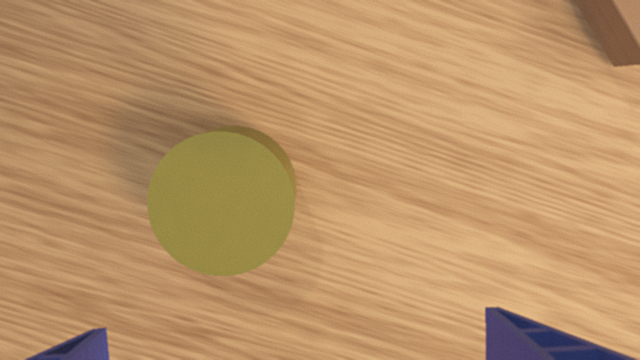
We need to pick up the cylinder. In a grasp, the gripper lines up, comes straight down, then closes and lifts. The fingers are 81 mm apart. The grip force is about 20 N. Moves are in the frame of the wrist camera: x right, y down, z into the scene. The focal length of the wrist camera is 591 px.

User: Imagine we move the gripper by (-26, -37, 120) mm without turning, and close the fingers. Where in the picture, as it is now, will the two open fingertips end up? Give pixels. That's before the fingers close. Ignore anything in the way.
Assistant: (149, 185) and (343, 175)

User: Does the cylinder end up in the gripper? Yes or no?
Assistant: Yes

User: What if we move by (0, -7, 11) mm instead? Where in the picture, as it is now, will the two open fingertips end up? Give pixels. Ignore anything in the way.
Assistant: (126, 319) and (472, 300)

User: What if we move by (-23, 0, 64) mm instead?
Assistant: (107, 301) and (358, 288)

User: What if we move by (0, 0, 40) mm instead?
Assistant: (160, 319) and (446, 304)
